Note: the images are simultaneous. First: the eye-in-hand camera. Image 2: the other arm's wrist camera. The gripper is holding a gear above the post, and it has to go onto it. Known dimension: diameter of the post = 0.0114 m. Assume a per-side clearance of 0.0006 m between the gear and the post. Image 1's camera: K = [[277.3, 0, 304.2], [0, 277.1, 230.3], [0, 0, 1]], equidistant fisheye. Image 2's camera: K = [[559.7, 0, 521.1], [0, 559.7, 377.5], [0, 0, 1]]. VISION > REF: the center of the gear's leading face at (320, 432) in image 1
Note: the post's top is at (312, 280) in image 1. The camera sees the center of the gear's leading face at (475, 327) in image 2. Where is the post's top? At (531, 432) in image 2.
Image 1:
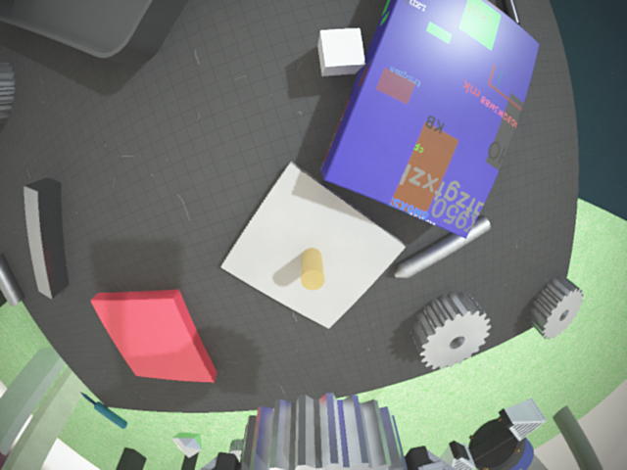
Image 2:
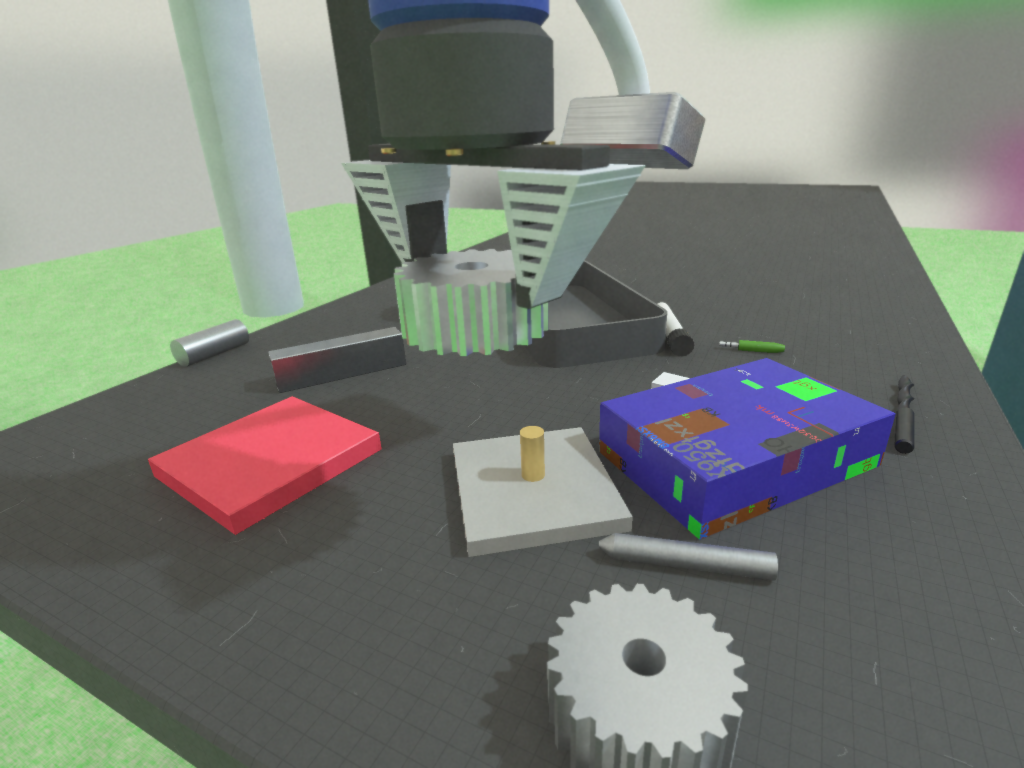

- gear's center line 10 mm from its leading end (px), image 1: (321, 454)
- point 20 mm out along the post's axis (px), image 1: (314, 305)
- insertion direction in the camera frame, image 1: [0.00, -0.37, 0.93]
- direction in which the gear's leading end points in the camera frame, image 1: [0.00, -0.37, 0.93]
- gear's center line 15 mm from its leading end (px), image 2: (473, 289)
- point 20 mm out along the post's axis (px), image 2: (530, 393)
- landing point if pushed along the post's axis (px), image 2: (485, 461)
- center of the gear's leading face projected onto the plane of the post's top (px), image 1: (315, 329)
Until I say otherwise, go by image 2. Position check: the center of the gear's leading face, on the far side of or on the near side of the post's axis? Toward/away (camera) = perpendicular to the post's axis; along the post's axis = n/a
near side
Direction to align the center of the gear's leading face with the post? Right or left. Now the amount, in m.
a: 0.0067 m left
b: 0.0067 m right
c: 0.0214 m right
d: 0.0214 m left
c
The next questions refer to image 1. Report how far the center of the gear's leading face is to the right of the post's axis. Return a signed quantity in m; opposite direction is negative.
+0.0003
